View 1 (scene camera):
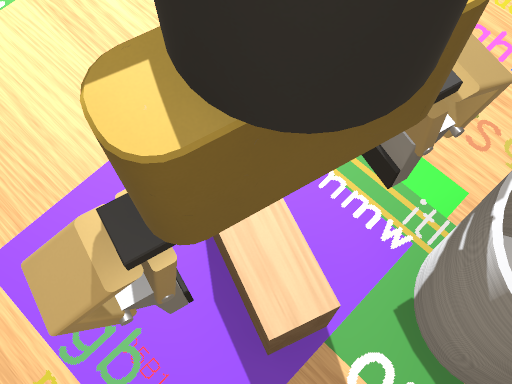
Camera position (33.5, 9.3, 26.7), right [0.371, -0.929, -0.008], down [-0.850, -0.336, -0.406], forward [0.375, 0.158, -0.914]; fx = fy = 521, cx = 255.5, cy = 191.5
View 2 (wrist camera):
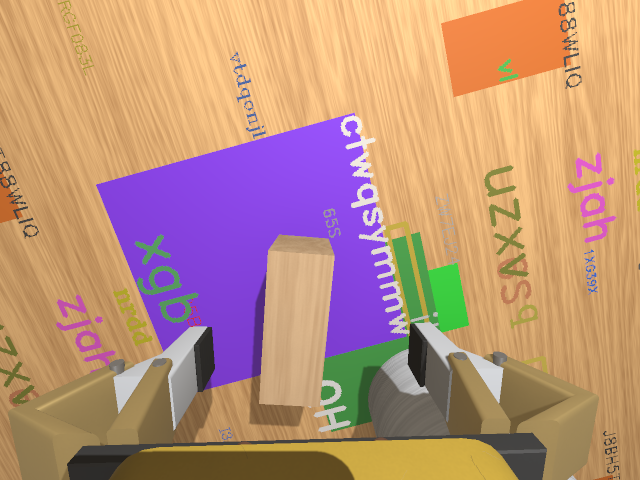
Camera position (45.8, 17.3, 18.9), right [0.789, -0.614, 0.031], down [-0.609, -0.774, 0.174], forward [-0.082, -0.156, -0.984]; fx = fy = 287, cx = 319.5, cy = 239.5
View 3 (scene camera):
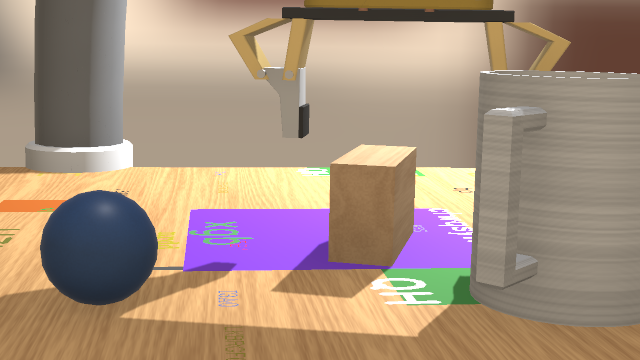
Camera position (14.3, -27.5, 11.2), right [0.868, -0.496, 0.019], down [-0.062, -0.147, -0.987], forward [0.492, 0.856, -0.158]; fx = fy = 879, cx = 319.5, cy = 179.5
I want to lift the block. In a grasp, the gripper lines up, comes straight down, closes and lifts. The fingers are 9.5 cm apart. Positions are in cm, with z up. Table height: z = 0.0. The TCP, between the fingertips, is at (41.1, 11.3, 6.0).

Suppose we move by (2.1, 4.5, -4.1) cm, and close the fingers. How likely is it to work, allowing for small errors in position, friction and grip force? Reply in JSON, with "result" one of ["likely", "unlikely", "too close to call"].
{"result": "likely"}

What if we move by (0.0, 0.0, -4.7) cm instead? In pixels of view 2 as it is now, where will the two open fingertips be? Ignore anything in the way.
(238, 308) and (384, 306)

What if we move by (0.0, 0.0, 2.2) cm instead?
(195, 377) and (426, 372)

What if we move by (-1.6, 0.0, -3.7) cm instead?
(213, 330) and (367, 327)
